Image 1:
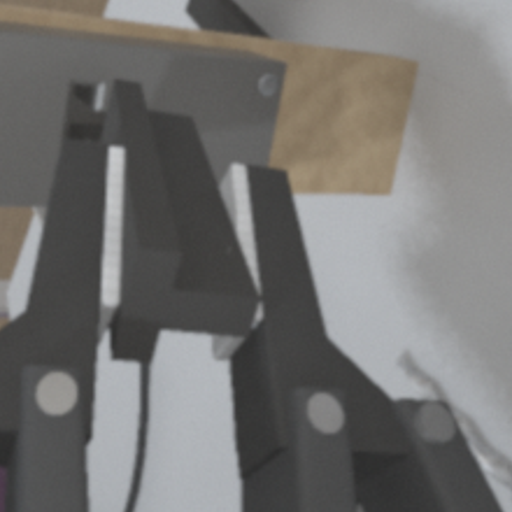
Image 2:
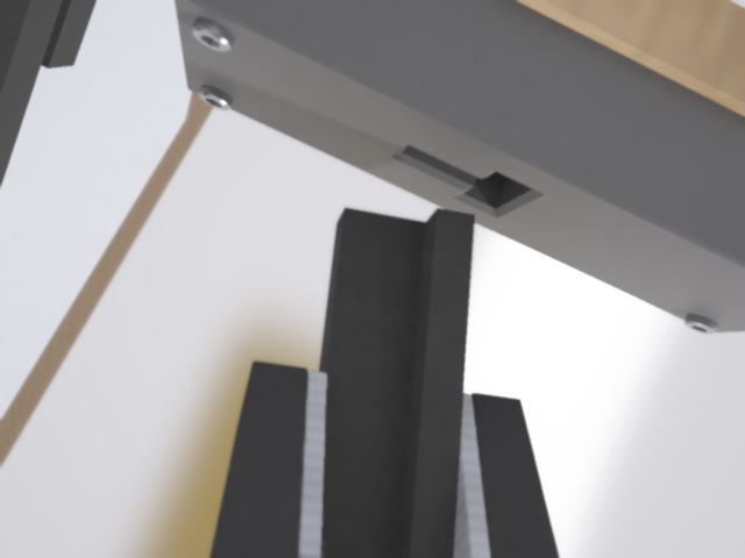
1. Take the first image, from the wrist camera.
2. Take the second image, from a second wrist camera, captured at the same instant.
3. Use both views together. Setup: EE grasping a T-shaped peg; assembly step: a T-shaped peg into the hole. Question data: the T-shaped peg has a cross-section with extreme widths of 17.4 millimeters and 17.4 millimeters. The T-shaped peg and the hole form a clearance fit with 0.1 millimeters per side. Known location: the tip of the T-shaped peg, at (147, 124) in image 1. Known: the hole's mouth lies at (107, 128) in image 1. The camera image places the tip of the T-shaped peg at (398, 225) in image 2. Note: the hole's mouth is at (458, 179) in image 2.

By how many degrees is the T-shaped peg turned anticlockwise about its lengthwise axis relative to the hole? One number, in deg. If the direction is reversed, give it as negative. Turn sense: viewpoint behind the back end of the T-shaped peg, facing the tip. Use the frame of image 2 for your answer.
0.0
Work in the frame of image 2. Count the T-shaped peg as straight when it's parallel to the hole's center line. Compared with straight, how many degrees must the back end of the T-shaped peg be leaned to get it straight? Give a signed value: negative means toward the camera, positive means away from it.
+9.9°
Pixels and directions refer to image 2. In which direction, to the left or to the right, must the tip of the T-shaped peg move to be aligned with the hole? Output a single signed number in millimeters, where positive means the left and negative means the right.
-5.4
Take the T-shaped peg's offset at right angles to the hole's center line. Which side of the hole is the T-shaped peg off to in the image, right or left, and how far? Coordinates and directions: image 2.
Left, 5.4 mm
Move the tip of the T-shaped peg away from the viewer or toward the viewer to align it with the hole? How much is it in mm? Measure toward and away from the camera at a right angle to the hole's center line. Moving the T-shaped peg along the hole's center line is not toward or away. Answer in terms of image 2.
2.8 mm toward
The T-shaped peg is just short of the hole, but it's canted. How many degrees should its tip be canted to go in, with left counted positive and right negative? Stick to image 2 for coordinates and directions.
-16.6°
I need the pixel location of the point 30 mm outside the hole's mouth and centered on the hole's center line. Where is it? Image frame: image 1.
(164, 173)
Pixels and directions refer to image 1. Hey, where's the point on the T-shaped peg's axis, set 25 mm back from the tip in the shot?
(162, 187)
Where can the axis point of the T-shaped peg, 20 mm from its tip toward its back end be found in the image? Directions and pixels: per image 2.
(385, 359)
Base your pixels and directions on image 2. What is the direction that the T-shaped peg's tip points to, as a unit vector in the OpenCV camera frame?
[0.10, -0.94, 0.31]
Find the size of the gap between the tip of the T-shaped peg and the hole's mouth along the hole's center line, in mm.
9.1
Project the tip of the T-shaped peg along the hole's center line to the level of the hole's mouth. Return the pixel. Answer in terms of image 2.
(422, 170)
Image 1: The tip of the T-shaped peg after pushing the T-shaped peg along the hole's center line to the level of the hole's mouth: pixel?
(131, 113)
